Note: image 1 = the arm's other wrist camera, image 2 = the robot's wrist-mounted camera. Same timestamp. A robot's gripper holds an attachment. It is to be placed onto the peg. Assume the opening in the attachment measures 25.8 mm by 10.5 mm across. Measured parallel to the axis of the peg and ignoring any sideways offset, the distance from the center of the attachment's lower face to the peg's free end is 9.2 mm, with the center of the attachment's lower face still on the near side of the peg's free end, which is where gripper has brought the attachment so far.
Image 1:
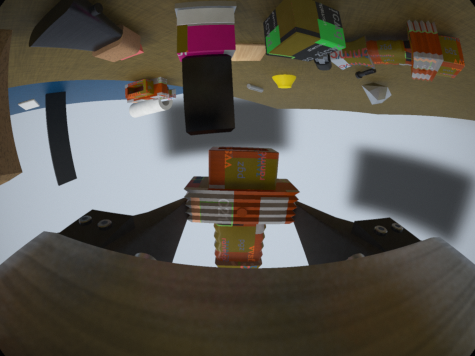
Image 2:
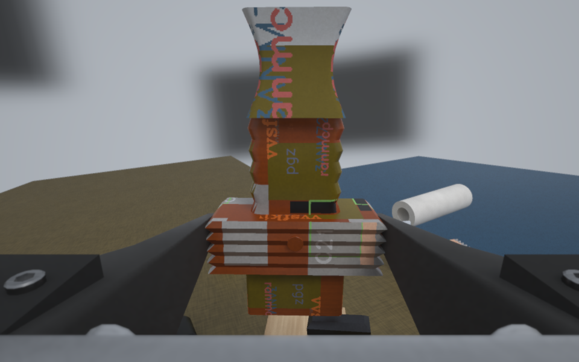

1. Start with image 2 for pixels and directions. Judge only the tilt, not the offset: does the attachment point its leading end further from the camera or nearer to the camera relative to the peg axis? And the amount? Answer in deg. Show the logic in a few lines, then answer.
If it were straight, the attachment would be seen about 55° from end-on
It's seen about 52° from end-on
Its back end leans 55 - 52 = 3° nearer to the camera, so its leading end points further from the camera
So: 3° further
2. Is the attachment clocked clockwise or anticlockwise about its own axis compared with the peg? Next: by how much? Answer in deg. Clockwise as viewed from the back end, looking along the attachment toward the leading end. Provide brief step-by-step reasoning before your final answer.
Across its leading end, its midline runs from (251, 298) to (338, 299)
Matched to the peg, that would run from (252, 293) to (339, 304)
So it's rolled about 9° anticlockwise
So: 9° anticlockwise
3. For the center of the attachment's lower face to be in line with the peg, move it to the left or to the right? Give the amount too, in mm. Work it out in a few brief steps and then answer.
Leading end at (294, 298), peg at (337, 318)
Gap along the axis ≈ 9.2 mm
Pushed straight on, it lands at (296, 319)
Its miss has a component of 41.2 px to the left
Scale that way ≈ 2.55 px/mm
Offset = 41.2 / 2.55 = 16.2 mm
So: 16.2 mm right
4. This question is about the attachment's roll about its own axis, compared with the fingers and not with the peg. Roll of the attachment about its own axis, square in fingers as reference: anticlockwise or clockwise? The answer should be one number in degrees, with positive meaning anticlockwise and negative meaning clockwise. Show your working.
Across its leading end, its midline runs from (251, 298) to (338, 299)
Square in the fingers, that would run from (251, 298) to (338, 298)
So it's rolled about 1° clockwise
So: -1
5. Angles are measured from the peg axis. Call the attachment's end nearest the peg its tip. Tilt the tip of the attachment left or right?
Right
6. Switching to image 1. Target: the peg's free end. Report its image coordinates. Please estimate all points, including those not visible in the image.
(210, 133)
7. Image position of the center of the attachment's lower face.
(243, 148)
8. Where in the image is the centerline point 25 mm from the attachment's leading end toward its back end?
(241, 194)
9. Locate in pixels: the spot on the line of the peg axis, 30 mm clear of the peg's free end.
(215, 188)
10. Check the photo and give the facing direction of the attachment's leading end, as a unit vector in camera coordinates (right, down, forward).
[0.04, -0.96, -0.27]
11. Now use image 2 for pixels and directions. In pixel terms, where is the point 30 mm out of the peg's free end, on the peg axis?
(333, 247)
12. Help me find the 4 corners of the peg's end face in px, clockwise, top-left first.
(313, 312), (363, 315), (364, 323), (311, 320)
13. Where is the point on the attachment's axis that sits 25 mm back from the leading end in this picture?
(295, 240)
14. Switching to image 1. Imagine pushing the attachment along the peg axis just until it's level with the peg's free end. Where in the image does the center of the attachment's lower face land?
(242, 131)
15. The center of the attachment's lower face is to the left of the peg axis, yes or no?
no
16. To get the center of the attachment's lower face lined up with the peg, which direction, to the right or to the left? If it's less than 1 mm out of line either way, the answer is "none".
left
